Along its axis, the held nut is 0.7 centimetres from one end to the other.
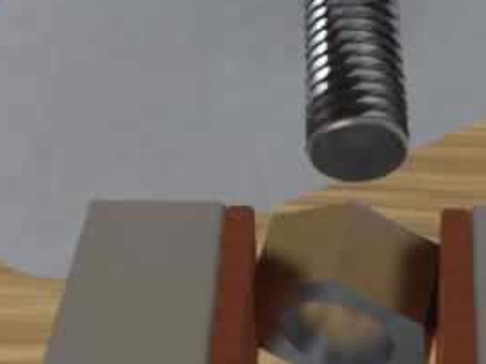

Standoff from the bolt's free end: 5 mm
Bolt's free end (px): [358, 153]
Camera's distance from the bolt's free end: 12.7 cm
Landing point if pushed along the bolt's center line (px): [357, 198]
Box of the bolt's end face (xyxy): [307, 121, 408, 183]
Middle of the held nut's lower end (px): [359, 255]
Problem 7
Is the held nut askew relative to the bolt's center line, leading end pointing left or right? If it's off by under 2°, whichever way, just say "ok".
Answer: Right
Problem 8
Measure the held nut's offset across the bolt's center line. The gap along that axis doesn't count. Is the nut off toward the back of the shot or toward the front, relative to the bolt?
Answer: Toward the back
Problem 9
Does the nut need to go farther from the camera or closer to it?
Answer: Closer to the camera, by 6 mm.
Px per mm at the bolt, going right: 13.3
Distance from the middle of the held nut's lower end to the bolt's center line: 6 mm
